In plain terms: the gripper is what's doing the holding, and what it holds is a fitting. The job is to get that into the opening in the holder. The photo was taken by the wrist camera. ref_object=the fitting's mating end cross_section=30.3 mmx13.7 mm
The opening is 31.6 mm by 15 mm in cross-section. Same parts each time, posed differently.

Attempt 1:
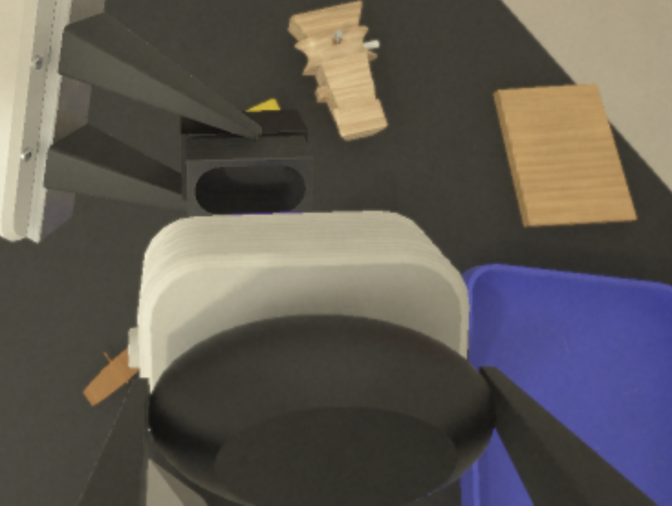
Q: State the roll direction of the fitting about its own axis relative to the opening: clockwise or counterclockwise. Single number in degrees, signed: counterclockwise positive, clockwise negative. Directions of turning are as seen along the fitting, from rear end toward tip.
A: 0
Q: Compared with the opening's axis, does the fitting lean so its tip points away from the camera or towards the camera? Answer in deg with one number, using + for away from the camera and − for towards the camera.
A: 6
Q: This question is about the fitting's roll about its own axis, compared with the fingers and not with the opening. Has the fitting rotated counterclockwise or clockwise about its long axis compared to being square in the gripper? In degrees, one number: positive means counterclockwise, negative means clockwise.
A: 0
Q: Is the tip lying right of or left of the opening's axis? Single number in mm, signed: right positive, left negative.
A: 1

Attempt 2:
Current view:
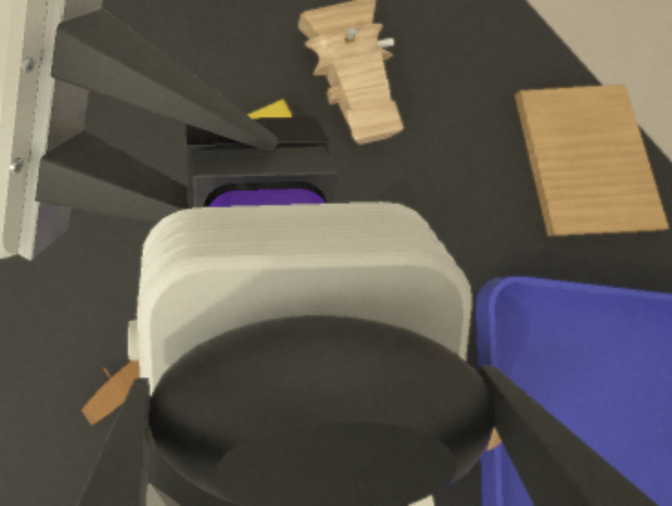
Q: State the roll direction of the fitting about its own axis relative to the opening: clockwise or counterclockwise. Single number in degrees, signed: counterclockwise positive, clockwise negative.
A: 0
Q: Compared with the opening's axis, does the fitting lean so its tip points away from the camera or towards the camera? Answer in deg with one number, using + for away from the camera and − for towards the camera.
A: 0
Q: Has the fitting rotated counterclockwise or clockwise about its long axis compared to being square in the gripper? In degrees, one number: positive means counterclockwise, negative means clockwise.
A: 0
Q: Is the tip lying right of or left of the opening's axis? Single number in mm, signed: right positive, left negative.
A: 0

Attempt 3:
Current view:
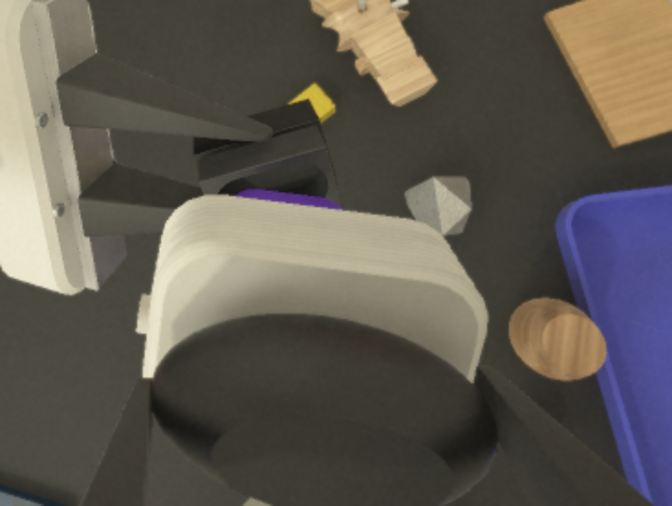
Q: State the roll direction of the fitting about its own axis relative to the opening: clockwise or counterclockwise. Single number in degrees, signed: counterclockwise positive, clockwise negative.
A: -24
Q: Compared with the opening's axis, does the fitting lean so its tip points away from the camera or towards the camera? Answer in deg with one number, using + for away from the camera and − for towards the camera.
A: 1
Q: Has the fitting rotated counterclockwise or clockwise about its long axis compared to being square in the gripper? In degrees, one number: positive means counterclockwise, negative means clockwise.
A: -8
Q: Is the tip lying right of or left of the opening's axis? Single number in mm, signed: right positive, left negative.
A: 2
